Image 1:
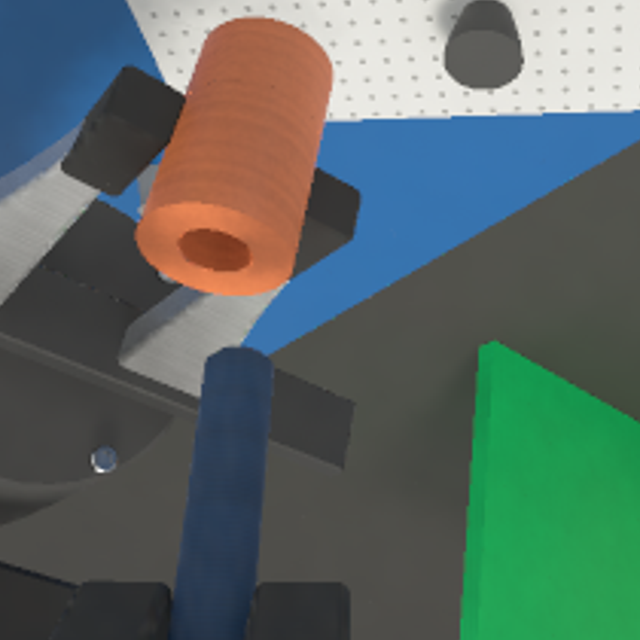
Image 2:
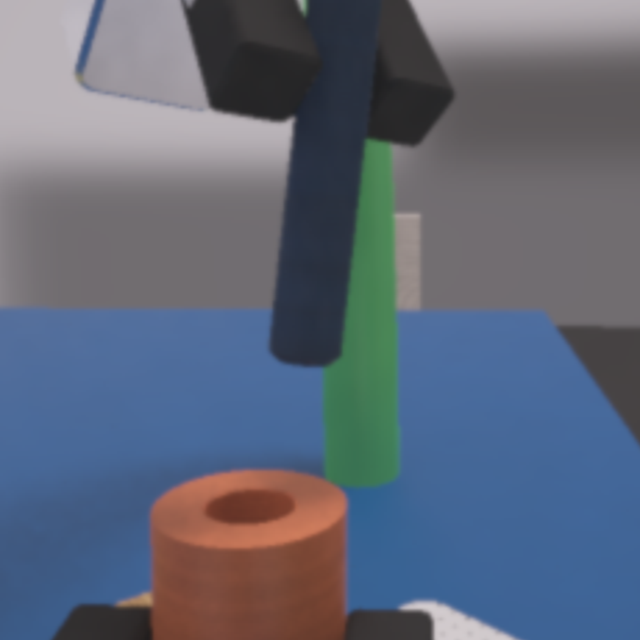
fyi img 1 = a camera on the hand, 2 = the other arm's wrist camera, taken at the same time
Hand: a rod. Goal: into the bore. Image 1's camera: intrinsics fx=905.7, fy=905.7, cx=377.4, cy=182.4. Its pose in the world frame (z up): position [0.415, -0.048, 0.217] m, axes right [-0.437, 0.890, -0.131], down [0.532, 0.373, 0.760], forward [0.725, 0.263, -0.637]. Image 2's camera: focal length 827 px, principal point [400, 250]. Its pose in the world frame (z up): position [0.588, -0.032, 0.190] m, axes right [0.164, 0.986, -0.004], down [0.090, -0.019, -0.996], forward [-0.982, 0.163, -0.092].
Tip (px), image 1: [240, 358]
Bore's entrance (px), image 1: [214, 252]
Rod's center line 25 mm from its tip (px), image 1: [214, 601]
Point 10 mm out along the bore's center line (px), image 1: [194, 324]
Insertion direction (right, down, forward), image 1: [0.12, -0.77, 0.63]
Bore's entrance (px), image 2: [250, 504]
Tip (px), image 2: [304, 361]
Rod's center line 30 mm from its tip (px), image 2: [336, 69]
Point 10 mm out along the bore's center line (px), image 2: [250, 406]
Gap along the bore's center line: 14 mm
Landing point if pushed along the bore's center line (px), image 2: [303, 490]
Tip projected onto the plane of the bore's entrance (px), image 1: [265, 256]
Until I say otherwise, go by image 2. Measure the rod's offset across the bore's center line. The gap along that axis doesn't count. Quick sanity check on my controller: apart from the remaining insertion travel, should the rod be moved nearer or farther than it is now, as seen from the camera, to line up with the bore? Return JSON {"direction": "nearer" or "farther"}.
{"direction": "nearer"}
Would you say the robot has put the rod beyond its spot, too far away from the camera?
Yes
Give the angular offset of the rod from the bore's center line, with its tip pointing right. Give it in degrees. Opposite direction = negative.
-6
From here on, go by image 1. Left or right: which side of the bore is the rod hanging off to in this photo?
right
